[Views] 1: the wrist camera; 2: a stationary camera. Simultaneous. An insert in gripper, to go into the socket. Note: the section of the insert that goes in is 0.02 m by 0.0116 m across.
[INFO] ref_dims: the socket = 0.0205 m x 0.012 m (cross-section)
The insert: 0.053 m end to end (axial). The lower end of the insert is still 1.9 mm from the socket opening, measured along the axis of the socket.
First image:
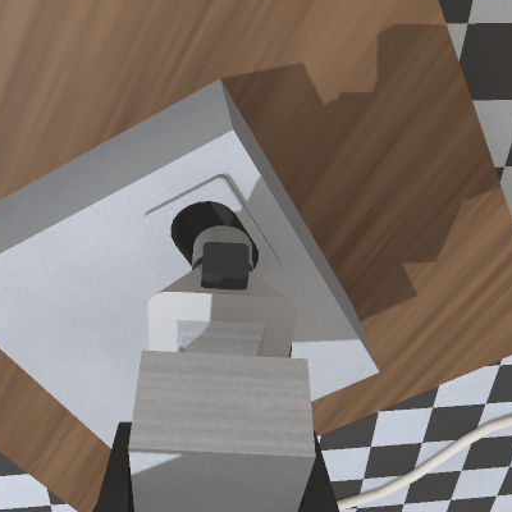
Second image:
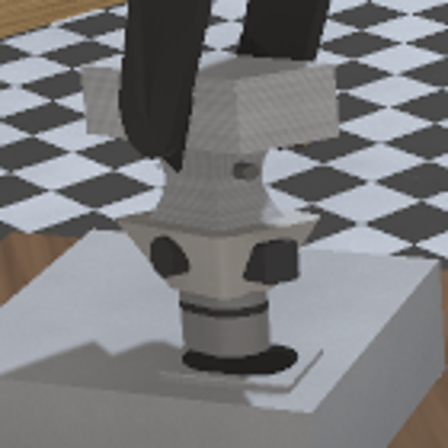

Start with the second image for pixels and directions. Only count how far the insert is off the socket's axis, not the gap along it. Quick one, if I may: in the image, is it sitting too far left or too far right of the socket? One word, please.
left
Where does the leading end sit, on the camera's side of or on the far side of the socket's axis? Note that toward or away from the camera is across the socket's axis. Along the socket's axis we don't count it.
Far side
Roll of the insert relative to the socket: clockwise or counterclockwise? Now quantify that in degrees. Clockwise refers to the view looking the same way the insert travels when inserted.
31° clockwise
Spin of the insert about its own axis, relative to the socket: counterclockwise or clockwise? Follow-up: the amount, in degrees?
31° clockwise
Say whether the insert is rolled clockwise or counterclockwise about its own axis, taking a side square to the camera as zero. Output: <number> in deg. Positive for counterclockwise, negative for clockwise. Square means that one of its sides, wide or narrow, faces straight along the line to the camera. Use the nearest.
33
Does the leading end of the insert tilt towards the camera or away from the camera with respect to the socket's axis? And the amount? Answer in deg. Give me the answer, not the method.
12° towards
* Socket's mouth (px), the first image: (215, 244)
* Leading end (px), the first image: (221, 259)
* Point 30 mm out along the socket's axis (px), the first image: (232, 354)
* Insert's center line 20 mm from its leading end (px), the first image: (219, 341)
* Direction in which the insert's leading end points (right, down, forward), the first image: [0.02, -0.68, 0.73]
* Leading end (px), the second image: (227, 346)
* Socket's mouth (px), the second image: (240, 357)
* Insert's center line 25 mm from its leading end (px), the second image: (216, 214)
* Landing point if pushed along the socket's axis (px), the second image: (228, 356)
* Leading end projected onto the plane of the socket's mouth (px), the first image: (220, 253)
